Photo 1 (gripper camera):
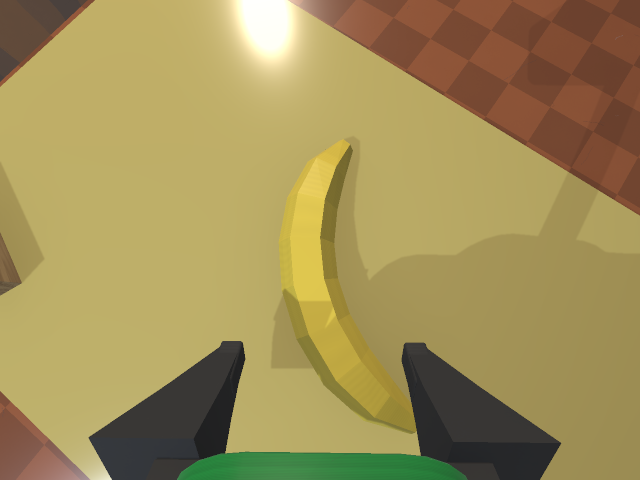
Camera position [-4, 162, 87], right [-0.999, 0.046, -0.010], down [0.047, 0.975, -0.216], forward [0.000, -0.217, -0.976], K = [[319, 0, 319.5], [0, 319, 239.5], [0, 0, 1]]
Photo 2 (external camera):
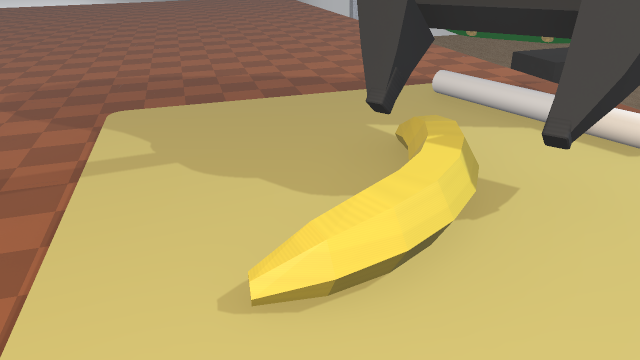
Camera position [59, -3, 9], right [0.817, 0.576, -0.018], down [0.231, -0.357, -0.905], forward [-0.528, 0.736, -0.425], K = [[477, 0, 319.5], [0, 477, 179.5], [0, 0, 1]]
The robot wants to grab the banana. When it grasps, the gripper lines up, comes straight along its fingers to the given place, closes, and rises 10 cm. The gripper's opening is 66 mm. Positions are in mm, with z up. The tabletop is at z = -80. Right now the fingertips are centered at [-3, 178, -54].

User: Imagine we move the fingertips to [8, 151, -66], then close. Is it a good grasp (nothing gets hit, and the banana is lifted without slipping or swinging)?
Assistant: Yes.
